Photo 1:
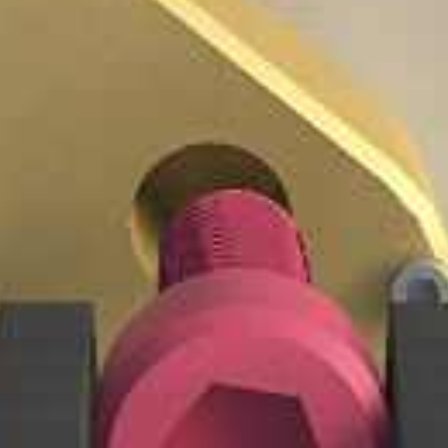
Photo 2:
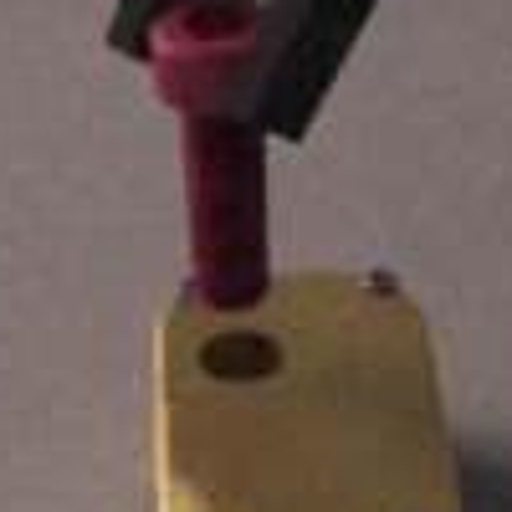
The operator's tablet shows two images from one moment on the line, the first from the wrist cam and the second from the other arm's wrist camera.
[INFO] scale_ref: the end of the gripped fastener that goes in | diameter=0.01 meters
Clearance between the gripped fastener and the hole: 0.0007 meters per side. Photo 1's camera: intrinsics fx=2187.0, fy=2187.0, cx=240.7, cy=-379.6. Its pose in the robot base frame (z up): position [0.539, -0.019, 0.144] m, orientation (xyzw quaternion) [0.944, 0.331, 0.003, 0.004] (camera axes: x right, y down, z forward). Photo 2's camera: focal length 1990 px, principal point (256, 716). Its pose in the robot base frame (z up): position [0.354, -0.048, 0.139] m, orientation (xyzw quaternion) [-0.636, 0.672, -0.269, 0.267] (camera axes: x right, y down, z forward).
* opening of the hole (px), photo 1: (211, 223)
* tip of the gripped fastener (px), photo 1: (232, 261)
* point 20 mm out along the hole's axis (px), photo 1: (208, 316)
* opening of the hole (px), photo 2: (241, 356)
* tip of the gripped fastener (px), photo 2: (231, 292)
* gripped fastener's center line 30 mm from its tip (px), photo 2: (220, 67)
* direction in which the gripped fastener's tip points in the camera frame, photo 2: [0.04, 0.70, 0.71]
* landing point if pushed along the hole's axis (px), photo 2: (233, 351)
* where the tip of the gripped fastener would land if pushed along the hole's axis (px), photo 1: (232, 223)
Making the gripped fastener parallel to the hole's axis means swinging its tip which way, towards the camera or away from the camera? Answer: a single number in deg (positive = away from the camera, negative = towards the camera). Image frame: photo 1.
-0.7
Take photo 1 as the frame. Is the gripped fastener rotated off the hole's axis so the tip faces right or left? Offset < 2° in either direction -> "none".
none
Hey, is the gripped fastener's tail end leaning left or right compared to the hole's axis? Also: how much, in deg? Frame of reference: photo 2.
left, 1.1°
